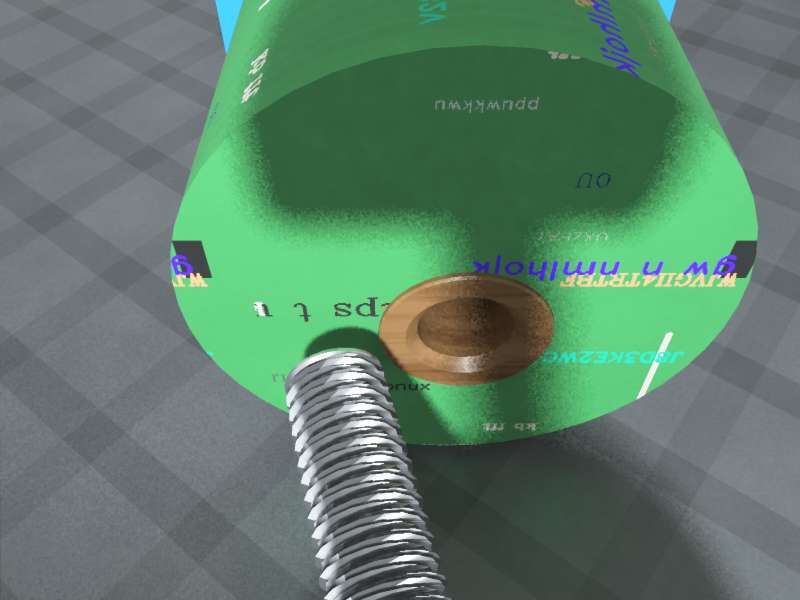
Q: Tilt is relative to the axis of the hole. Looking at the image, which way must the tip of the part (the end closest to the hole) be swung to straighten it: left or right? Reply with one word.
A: right
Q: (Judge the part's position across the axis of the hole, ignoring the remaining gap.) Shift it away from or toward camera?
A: Away
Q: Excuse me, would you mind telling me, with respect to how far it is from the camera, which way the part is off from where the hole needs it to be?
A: Too near the camera
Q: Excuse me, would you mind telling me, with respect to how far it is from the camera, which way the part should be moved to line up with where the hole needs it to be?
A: Farther from the camera
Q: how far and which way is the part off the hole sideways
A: 21.6 mm left
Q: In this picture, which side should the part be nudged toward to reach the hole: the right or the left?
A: It should be nudged toward the right.
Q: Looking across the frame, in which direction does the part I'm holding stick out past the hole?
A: To the left.
